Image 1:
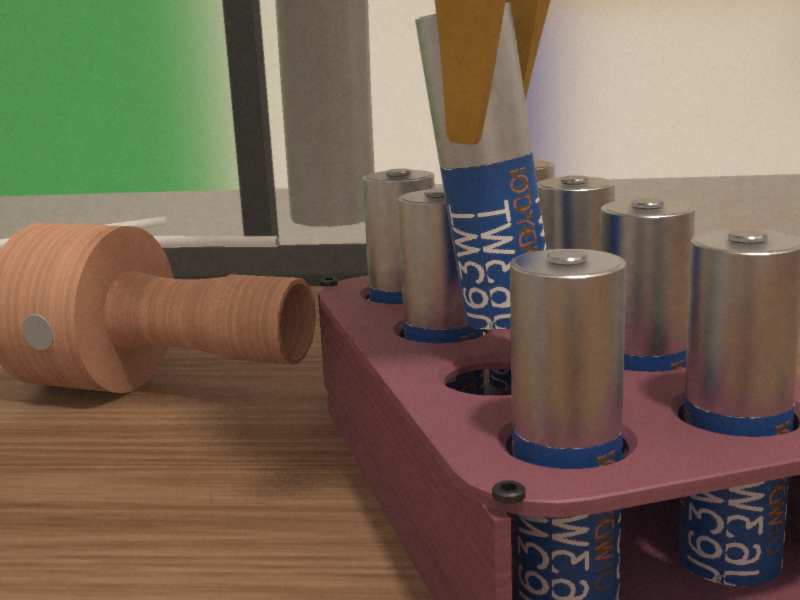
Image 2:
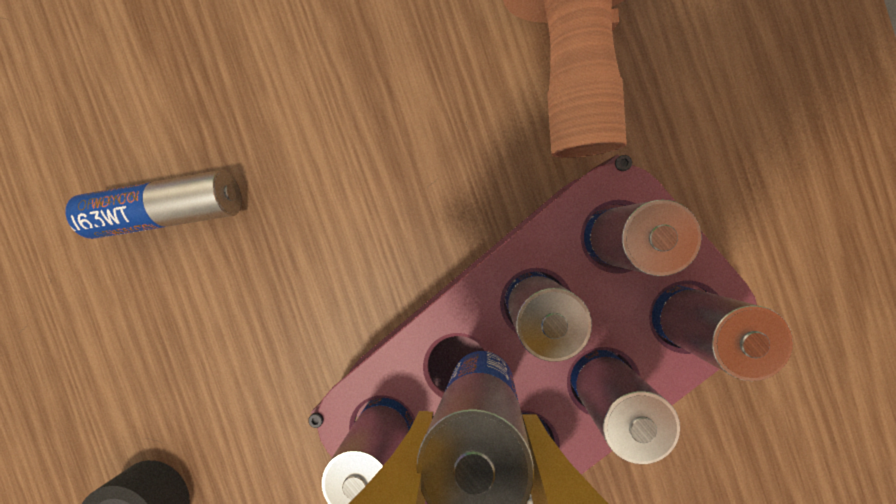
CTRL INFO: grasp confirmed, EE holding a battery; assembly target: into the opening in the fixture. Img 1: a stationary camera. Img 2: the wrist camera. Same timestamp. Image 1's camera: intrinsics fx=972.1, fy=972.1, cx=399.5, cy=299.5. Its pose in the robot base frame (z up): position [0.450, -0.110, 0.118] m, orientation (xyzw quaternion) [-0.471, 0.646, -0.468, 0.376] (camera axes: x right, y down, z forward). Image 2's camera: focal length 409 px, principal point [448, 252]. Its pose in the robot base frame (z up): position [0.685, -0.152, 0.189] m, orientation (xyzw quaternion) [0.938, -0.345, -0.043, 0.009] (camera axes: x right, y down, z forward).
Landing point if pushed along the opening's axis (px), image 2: [482, 370]
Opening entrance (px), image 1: [495, 373]
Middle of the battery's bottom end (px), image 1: [510, 316]
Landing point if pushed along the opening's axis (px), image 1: [511, 361]
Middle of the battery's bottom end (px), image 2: [482, 381]
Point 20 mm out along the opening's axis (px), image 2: [455, 387]
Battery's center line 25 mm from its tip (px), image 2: [480, 401]
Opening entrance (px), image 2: [458, 367]

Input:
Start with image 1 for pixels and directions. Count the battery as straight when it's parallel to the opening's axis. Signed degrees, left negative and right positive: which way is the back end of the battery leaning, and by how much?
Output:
-8°
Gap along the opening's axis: 0.0112 m

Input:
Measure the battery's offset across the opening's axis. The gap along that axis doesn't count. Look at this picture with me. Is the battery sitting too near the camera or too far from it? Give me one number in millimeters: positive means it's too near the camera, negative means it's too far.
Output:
-8.4 mm

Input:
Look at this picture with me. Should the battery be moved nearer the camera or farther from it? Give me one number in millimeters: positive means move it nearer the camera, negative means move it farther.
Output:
+8.4 mm
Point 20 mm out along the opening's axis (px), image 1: [493, 290]
